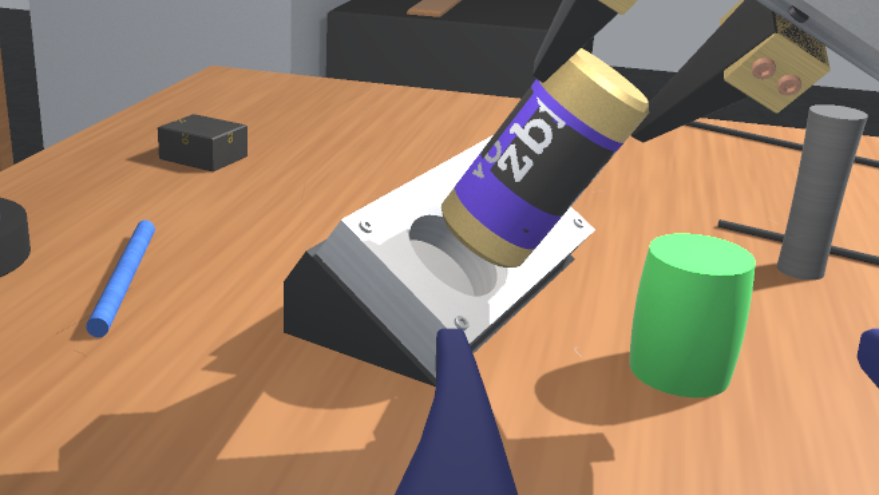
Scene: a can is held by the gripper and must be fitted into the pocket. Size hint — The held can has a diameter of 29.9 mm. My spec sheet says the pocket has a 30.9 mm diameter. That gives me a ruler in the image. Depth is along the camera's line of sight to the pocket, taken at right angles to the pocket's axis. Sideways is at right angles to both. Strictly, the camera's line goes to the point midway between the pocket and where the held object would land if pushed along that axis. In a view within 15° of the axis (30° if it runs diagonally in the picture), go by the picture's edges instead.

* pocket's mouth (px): (457, 250)
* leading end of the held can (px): (478, 237)
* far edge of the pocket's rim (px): (476, 229)
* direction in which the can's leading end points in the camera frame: [-0.54, 0.74, 0.41]
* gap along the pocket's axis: 4 mm
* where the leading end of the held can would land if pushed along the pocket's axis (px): (470, 246)
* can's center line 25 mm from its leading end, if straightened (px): (528, 181)
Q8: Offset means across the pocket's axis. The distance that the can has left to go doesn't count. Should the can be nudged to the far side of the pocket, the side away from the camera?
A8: No
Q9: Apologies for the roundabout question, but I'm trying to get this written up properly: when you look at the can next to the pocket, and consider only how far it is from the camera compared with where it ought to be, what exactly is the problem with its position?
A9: It's too far from the camera
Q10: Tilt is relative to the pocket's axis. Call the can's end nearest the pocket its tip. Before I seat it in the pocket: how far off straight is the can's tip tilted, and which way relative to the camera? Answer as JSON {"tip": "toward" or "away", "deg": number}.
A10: {"tip": "toward", "deg": 13}
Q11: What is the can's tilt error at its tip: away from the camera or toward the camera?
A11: The tip is off by 13° toward the camera.
